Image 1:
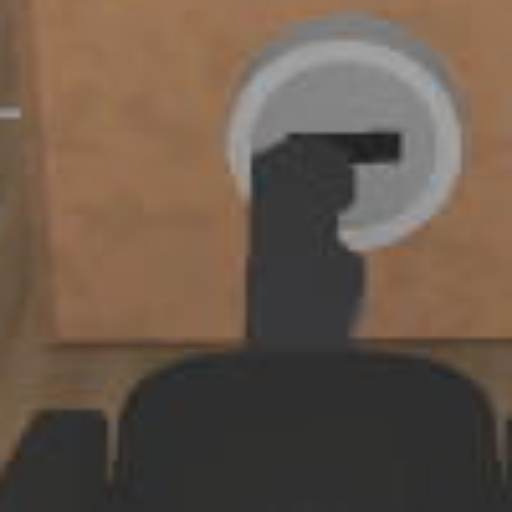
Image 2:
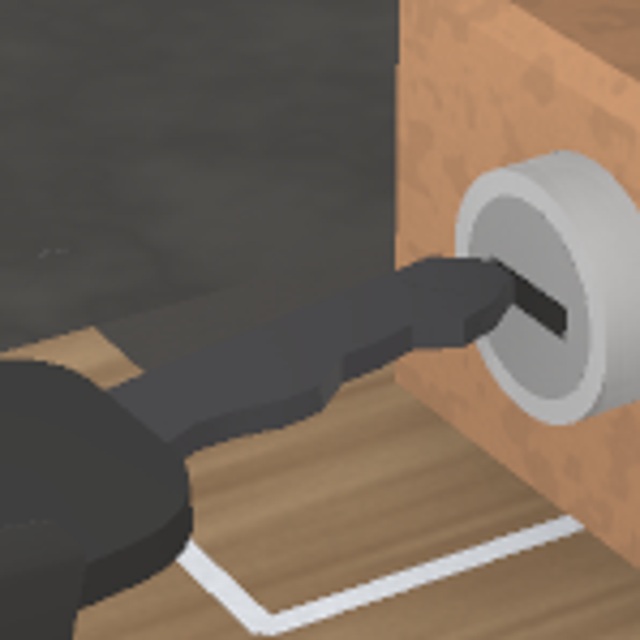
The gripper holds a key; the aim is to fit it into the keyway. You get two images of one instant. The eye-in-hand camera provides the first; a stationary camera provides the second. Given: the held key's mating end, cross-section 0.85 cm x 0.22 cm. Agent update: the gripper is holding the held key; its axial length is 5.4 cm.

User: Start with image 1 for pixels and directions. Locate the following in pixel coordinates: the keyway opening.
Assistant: (344, 147)

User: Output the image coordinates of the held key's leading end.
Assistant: (307, 148)

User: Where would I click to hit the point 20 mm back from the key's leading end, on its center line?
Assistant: (307, 291)

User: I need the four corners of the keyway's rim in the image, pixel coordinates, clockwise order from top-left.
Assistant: (286, 132), (401, 131), (402, 162), (287, 163)

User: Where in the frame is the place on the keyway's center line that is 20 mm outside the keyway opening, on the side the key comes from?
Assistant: (340, 271)

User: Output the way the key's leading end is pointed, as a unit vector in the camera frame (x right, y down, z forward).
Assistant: [0.00, -0.47, 0.88]

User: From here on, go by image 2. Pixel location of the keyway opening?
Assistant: (528, 297)

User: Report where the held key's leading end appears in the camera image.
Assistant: (501, 280)

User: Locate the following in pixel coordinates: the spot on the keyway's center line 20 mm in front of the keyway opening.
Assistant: (279, 378)

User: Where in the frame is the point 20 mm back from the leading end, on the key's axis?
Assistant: (258, 382)

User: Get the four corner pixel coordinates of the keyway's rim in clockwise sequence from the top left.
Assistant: (491, 254), (567, 307), (566, 342), (491, 288)

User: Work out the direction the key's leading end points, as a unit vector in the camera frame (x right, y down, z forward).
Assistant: [0.79, -0.31, 0.53]

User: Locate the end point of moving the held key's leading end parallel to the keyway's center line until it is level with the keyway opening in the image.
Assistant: (504, 279)

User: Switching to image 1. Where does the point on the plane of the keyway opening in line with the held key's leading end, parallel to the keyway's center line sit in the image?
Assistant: (307, 146)

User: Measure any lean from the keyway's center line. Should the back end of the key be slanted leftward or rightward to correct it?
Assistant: It should be slanted leftward.

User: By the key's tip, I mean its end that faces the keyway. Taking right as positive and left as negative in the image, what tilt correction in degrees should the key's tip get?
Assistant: 2°

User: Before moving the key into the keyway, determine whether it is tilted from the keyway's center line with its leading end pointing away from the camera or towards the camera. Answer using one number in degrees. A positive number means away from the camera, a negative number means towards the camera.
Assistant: -4

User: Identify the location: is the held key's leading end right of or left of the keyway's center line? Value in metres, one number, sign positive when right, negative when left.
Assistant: -0.0029

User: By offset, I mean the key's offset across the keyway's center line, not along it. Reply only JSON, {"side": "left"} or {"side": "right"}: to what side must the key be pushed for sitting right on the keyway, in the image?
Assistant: {"side": "right"}
